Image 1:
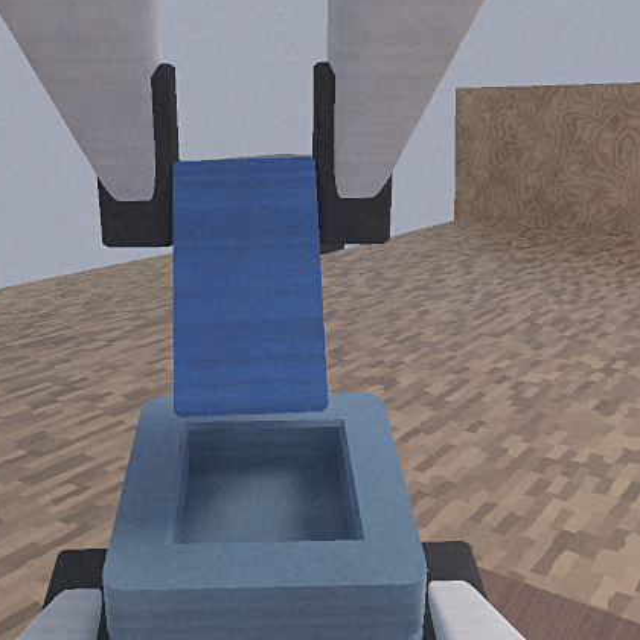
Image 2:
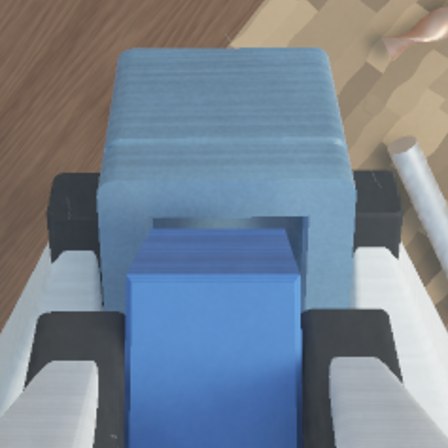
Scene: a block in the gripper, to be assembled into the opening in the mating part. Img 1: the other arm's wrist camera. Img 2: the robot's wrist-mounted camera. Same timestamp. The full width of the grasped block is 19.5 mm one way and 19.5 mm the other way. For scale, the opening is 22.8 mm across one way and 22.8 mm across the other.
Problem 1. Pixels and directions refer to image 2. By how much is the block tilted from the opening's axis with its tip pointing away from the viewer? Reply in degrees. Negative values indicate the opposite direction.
34
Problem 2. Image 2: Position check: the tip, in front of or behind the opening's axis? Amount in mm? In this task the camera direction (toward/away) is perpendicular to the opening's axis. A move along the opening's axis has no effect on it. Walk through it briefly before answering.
Image 2: tip at (217, 299), opening at (226, 280)
Image 1: tip at (252, 413), opening at (264, 474)
Let g be the gap along the axis, d the offset away from image 2's camera, and s the offset to the right in image 2
s ≈ -1.4 mm
In image 2 it looks 2.6 mm out along the axis: 0.71 g + 0.71 d = 2.6
In image 1 it looks 8.0 mm out along the axis: 0.78 g - 0.63 d + 0.01 s = 8.0
Solving: g = 7.3 mm, d = -3.7 mm
Answer: 3.7 mm in front
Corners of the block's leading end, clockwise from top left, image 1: (179, 417), (193, 414), (314, 409), (322, 411)
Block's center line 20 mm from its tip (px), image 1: (248, 269)
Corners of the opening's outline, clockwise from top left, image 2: (149, 221), (303, 219), (299, 335), (154, 336)
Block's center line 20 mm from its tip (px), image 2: (215, 336)
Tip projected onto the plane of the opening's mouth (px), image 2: (217, 261)
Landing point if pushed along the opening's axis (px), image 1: (253, 457)
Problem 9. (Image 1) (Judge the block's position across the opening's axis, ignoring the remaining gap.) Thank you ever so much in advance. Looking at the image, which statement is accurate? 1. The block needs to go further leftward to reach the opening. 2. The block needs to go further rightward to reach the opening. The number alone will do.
2
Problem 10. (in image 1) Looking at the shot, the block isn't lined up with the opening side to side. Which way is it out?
Left
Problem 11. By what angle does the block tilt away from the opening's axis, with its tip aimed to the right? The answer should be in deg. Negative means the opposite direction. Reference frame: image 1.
1
